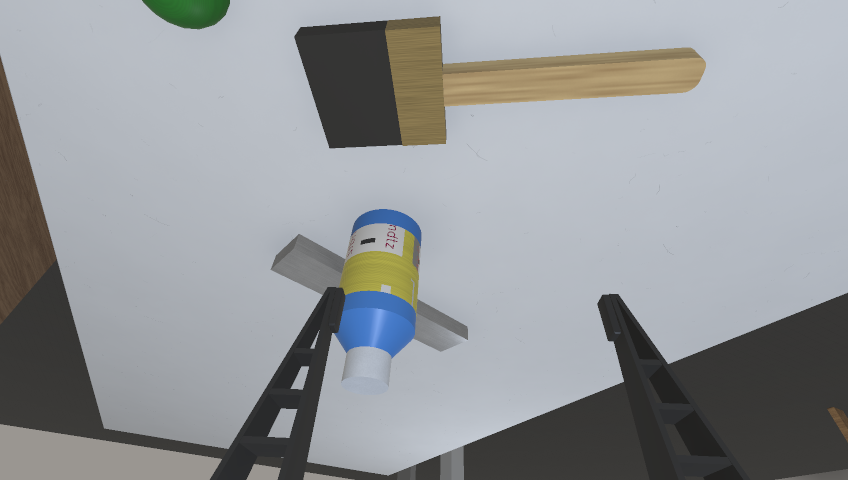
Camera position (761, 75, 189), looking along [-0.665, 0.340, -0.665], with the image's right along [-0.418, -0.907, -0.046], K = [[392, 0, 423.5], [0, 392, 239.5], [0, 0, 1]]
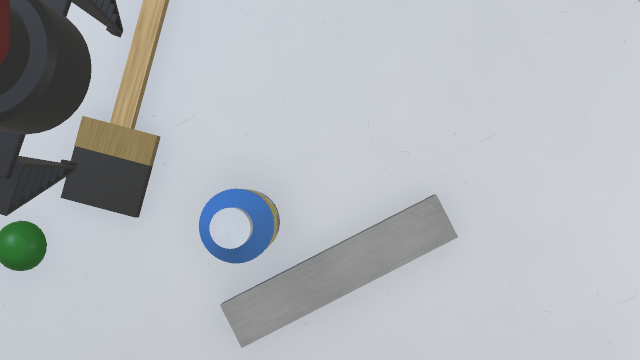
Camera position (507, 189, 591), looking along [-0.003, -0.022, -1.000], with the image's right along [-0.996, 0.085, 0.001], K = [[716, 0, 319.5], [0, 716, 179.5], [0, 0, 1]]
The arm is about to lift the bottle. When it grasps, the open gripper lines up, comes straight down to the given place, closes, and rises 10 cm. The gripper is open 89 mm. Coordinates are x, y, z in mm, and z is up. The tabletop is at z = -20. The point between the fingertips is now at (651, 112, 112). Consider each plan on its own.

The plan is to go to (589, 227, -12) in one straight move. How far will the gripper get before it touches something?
About 166 mm

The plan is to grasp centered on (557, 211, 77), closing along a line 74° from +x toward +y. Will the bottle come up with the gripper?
No.

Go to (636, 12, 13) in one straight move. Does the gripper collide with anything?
No.
